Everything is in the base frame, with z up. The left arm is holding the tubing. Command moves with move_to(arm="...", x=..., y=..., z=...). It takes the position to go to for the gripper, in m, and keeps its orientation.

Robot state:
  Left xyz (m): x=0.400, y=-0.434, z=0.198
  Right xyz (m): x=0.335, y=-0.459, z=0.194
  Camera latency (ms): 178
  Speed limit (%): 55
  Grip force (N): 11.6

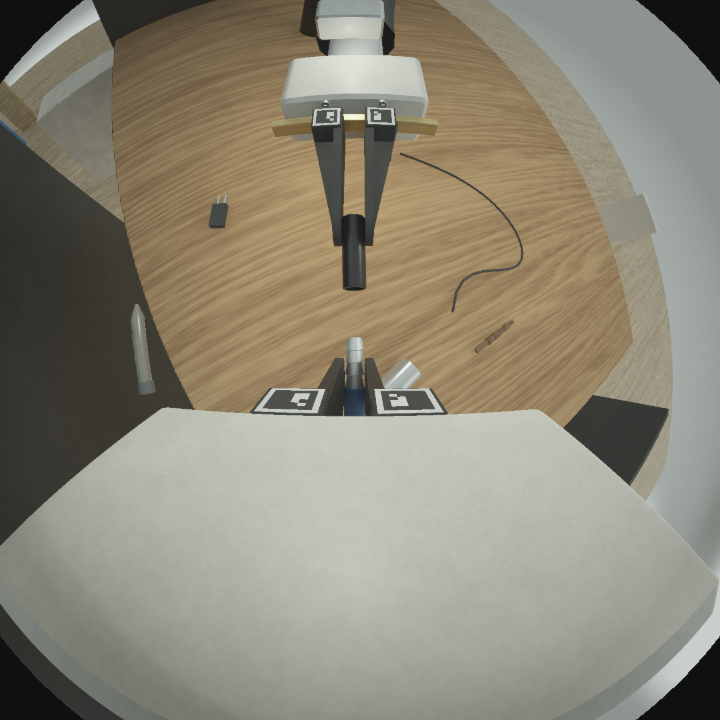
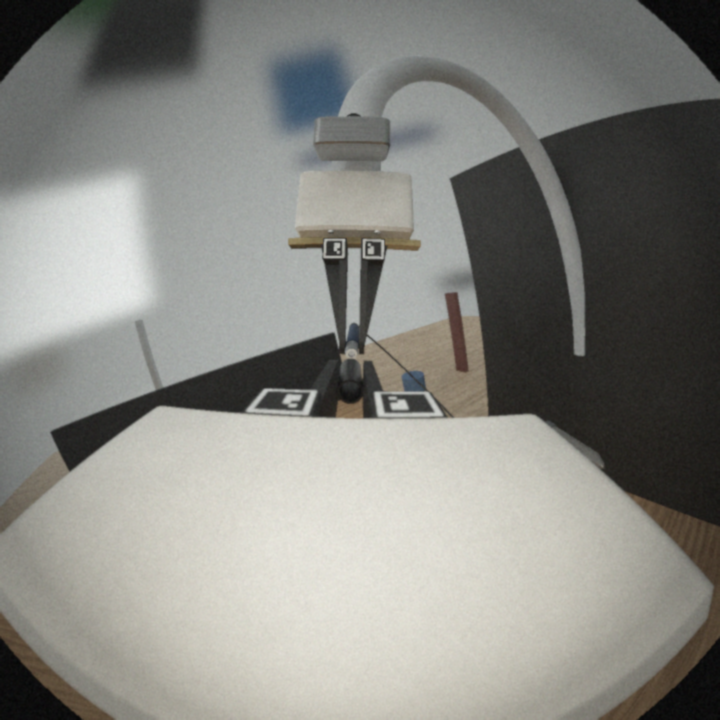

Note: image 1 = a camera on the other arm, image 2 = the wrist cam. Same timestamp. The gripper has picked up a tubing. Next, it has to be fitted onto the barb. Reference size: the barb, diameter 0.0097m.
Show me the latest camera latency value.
178 ms
